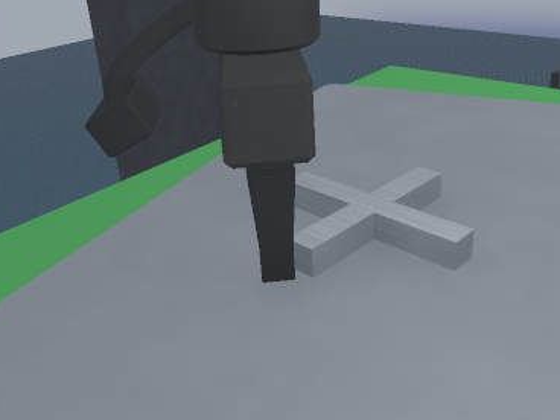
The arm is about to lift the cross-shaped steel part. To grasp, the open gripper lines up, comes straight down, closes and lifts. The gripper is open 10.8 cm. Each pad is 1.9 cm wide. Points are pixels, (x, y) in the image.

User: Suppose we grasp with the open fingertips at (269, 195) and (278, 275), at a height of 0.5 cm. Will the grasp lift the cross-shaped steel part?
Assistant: No.
